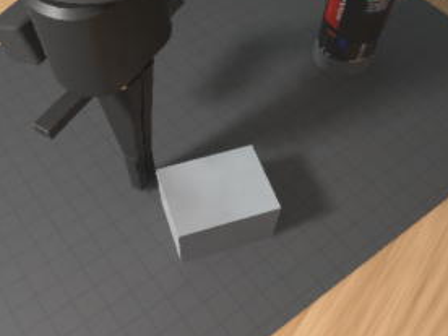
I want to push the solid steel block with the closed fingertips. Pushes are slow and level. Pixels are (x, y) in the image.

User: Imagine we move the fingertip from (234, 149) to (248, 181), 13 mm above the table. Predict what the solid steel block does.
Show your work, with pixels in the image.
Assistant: In the image, it goes mostly down.
The center of mass is at (216, 204). Projected to the push's height, it's at (216, 210).
The push's line passes right of the center of mass.
Pushing down, right of the center of mass, turns it clockwise.
Answer: It slides, and turns clockwise by about 20° (seen from above).
